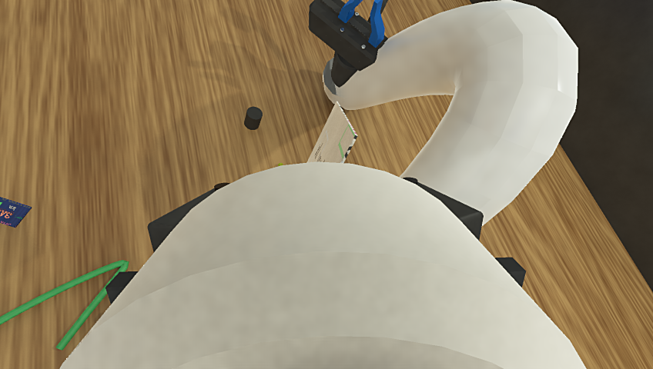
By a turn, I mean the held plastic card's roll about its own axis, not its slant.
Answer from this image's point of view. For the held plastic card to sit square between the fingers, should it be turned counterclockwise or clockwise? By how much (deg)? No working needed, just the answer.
Counterclockwise, 27°
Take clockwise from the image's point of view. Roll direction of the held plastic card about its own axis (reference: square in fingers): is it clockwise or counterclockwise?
Clockwise
